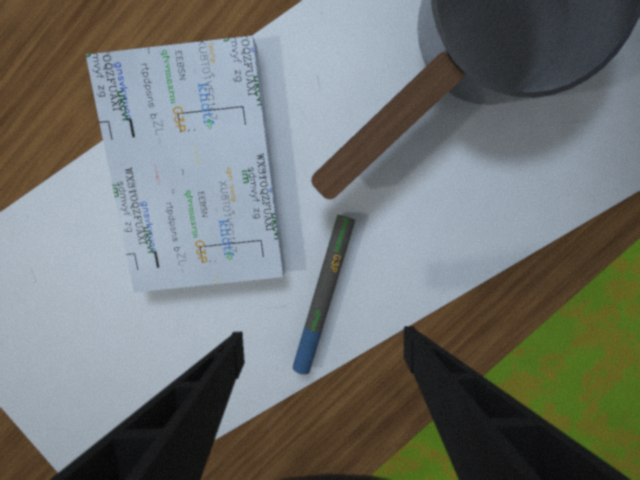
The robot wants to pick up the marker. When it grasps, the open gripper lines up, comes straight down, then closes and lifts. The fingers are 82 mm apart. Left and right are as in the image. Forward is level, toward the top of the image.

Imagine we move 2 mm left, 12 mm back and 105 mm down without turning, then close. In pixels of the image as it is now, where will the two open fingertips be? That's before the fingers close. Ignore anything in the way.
(269, 299) and (368, 296)

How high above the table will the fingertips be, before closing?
15 mm

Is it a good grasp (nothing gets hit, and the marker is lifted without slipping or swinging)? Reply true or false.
false

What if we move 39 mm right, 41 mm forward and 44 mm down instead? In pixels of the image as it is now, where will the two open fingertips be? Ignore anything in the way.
(318, 252) and (450, 248)

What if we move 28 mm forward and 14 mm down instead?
(247, 286) and (399, 281)
